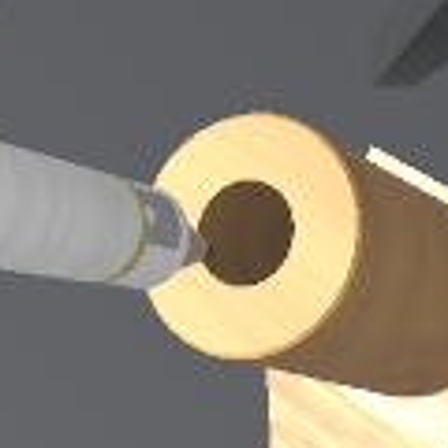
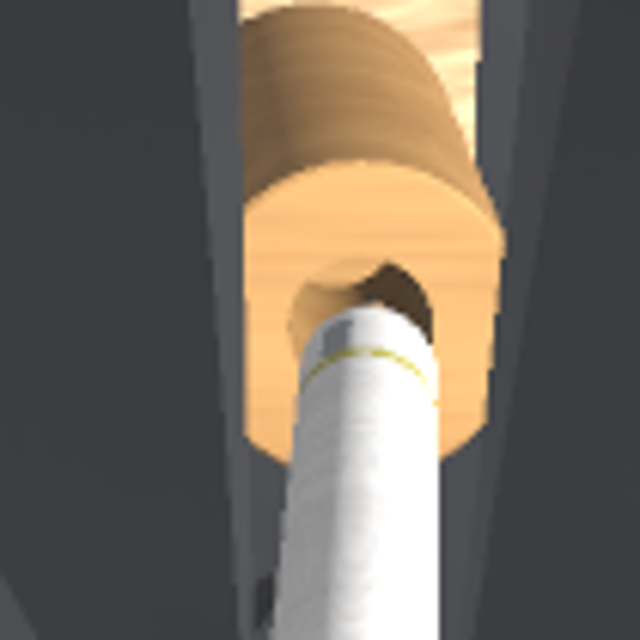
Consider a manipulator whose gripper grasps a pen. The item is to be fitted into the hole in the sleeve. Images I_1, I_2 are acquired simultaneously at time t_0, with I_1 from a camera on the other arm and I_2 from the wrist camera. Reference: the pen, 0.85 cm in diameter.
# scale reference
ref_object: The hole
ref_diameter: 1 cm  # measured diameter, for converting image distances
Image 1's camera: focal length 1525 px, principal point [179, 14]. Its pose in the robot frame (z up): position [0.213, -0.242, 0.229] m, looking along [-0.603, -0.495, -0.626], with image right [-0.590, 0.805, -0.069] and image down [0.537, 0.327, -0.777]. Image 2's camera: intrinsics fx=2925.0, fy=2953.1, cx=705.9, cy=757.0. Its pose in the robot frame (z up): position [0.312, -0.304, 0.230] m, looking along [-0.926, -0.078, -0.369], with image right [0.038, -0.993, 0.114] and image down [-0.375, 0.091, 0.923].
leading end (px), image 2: [371, 302]
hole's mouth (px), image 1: [244, 232]
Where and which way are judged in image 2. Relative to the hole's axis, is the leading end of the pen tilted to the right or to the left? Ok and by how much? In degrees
right, 5.6°
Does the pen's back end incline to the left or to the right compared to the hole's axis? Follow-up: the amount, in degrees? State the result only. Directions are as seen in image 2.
left, 5.6°
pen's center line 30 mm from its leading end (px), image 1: [44, 215]
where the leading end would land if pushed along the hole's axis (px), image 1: [226, 258]
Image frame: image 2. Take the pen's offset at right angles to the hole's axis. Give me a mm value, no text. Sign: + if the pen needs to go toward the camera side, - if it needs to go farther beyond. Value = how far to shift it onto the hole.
-2.7
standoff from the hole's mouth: 3.1 mm
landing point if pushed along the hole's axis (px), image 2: [366, 286]
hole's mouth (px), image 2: [361, 327]
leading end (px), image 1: [209, 252]
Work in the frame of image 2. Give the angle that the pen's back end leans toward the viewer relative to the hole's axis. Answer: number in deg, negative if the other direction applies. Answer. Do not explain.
+3.0
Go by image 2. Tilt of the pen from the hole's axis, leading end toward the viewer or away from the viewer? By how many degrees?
away, 3.0°
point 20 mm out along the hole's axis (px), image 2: [390, 440]
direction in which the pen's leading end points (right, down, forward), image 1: [0.42, 0.23, 0.88]
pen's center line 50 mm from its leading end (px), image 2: [357, 611]
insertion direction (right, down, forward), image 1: [0.49, 0.30, 0.82]
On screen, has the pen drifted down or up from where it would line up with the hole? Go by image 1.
Down
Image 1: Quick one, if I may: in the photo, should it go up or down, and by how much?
Up, 2.8 mm
